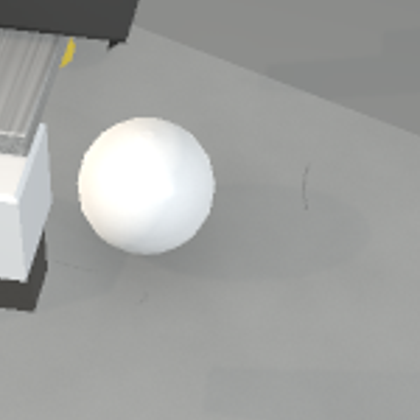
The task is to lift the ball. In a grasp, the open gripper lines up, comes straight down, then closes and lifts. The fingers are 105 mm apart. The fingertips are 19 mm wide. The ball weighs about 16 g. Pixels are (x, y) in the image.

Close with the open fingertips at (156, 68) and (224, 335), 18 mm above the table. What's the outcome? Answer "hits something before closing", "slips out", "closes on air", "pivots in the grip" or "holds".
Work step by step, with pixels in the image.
Way in: clear.
The fingers overlap it by 19 mm from their tips.
Width at the pads: 36 mm
Once gripped, the pads press on it about 5° from head-on.
Weight: about 16 g
Center of mass: (146, 186), 10 mm horizontally from the middle of where it's gripped
The pads can hold that.
Answer: holds
